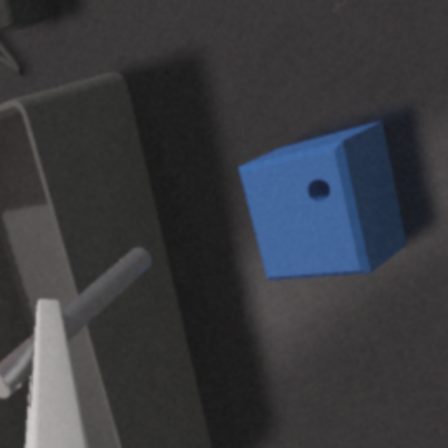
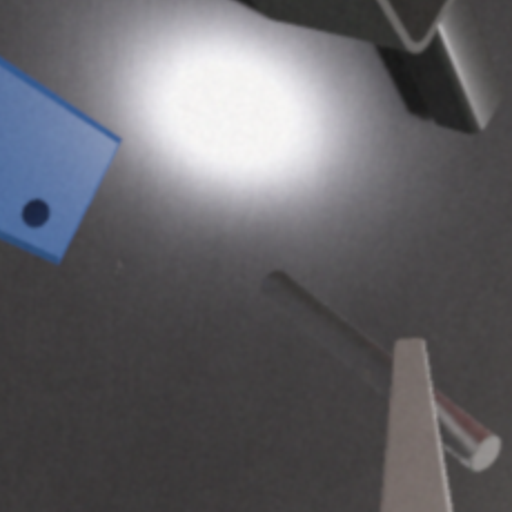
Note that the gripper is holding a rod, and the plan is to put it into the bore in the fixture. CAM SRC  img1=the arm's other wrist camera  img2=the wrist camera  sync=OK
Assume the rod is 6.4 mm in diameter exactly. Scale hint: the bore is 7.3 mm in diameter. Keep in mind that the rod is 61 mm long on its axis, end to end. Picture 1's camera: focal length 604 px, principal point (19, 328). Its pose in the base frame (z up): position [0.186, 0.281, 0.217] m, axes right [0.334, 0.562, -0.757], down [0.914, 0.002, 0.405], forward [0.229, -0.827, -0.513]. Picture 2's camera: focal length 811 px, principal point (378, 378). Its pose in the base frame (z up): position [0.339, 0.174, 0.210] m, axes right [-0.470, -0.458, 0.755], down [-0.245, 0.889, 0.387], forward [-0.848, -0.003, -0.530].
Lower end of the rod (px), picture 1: (141, 257)
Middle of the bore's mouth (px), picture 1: (318, 190)
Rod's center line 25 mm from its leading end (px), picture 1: (90, 302)
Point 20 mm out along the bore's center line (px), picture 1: (285, 209)
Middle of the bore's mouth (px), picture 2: (36, 213)
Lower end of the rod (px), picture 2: (274, 283)
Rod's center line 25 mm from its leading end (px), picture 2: (348, 343)
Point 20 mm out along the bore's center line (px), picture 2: (82, 238)
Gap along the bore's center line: 73.3 mm
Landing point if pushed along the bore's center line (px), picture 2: (70, 187)
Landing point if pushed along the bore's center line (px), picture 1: (287, 181)
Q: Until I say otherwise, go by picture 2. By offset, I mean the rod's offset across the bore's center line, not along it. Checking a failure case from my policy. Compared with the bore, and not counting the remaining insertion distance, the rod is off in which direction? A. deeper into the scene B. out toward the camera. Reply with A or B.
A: A
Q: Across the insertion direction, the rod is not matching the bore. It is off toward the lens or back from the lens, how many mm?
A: Back from the lens, 5.2 mm.
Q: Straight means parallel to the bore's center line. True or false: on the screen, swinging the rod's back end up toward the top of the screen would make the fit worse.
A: False
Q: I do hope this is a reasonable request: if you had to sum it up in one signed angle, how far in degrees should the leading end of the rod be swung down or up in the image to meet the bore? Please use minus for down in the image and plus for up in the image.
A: -9°
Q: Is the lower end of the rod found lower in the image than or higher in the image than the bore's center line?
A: Higher
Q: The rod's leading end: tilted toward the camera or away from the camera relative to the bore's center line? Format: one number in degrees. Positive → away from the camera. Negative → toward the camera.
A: +7
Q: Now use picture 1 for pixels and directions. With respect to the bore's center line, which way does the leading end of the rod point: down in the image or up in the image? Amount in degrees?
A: 9 deg up
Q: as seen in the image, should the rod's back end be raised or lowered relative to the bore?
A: it should be raised.
